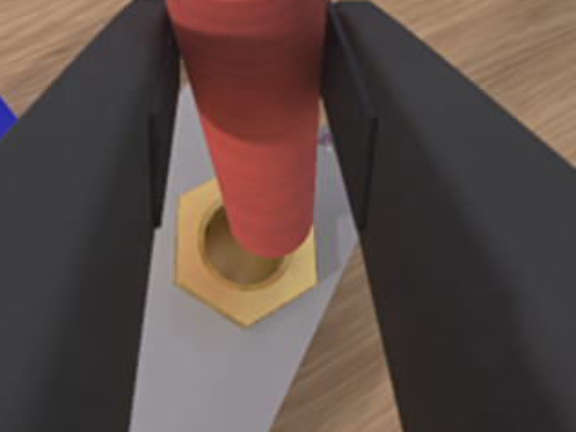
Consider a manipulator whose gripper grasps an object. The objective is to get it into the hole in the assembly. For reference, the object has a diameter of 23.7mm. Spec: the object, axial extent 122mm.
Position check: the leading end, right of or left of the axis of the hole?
Right
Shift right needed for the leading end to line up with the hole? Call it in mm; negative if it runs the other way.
-5
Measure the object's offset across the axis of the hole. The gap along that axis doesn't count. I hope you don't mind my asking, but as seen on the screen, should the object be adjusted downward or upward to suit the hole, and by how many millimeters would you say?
Downward, 4 mm
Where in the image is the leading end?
(270, 214)
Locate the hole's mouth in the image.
(246, 239)
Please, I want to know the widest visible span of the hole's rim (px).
88
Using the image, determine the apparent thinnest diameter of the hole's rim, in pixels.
83
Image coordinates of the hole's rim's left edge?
(204, 238)
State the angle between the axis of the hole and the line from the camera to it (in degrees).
14
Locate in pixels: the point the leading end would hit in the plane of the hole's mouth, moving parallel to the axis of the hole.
(263, 224)
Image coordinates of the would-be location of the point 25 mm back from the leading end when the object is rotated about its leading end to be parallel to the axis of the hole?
(287, 189)
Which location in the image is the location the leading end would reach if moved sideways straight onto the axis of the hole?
(252, 229)
